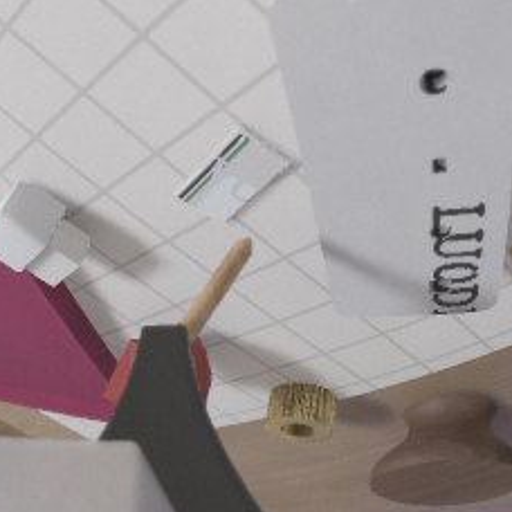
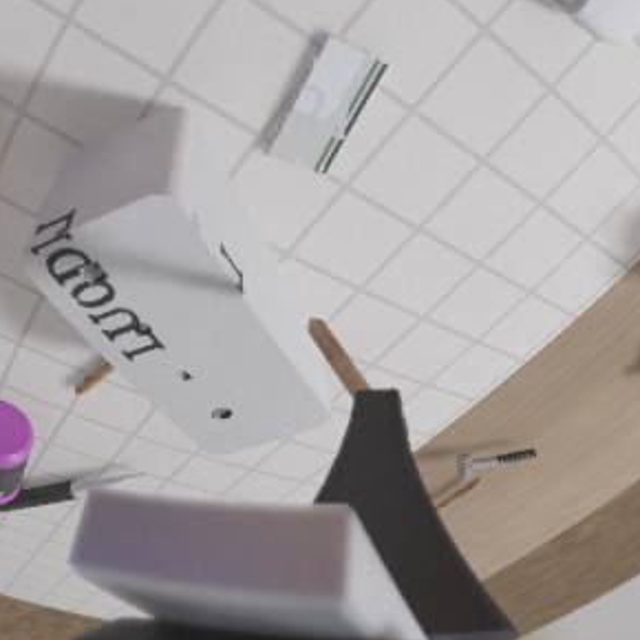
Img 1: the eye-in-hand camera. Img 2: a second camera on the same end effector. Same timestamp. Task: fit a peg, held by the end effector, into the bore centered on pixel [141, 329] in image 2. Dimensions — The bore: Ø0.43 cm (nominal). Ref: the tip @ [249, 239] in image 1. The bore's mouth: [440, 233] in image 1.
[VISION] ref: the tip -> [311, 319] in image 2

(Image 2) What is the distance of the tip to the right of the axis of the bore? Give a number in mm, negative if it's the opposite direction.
37

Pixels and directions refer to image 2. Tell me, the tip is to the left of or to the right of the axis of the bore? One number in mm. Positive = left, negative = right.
-37

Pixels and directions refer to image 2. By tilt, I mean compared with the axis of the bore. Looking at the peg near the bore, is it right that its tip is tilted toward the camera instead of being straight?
No

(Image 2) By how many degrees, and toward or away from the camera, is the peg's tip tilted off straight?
6.5 degrees, away from the camera.
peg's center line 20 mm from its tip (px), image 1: [197, 315]
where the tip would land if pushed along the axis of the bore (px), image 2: [308, 298]

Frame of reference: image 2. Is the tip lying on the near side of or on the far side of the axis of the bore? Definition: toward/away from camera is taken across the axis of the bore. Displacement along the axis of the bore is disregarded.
near side
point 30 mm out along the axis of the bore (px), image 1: [446, 363]
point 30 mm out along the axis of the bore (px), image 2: [131, 444]
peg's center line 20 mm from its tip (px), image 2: [355, 384]
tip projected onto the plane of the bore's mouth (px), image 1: [254, 216]

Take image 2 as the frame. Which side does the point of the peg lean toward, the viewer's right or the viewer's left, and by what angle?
The viewer's left, 16.5°

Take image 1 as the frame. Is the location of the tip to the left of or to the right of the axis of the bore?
left

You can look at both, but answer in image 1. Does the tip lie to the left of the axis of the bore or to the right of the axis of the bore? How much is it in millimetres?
left, 38 mm
